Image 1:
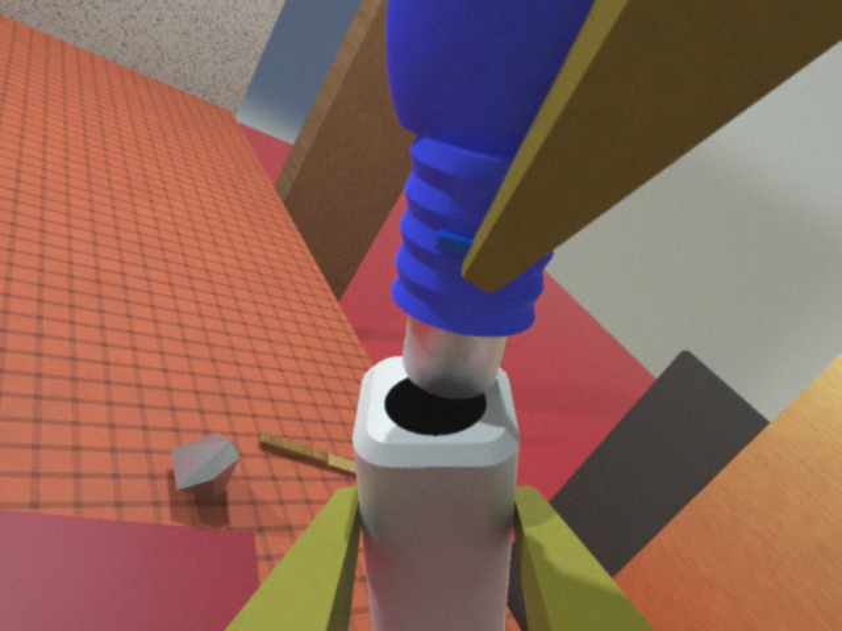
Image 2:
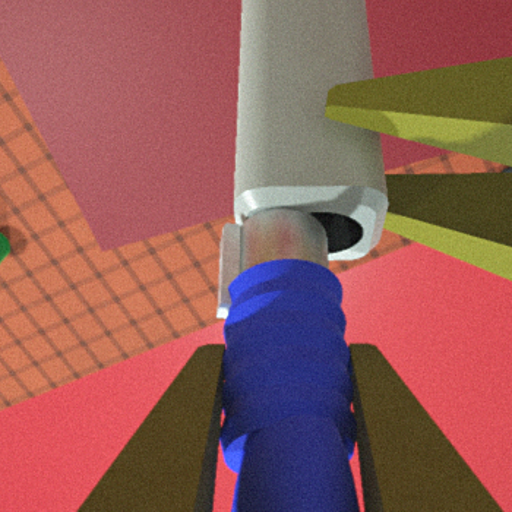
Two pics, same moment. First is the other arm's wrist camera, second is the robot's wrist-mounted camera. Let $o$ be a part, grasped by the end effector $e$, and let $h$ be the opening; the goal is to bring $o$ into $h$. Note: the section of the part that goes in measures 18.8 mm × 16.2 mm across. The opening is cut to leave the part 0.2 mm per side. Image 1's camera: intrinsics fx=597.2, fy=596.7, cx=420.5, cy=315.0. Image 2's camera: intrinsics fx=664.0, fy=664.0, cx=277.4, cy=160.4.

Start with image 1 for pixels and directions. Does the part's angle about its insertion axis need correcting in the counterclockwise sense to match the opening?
Yes.
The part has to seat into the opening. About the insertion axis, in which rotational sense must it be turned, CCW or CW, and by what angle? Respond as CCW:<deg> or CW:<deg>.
CCW:12
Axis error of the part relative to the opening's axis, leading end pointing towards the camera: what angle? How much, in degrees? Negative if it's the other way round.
-1
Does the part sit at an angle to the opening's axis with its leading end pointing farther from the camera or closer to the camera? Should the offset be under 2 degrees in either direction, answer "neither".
neither
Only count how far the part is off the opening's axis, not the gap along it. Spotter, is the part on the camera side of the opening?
No
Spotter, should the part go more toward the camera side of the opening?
Yes
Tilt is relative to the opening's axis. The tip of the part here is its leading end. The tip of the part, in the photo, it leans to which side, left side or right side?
left
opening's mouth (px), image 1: [435, 401]
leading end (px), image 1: [448, 369]
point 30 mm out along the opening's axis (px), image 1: [433, 225]
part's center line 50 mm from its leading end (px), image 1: [514, 53]
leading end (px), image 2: [281, 235]
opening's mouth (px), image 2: [319, 234]
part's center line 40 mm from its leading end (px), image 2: [289, 464]
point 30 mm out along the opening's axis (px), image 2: [326, 401]
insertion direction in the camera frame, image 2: [0.00, -0.82, 0.57]
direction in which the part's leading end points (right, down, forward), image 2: [-0.02, -0.72, 0.70]
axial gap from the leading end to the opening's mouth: 1 mm
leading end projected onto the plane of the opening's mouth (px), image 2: [281, 228]
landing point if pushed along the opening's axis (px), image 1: [448, 376]
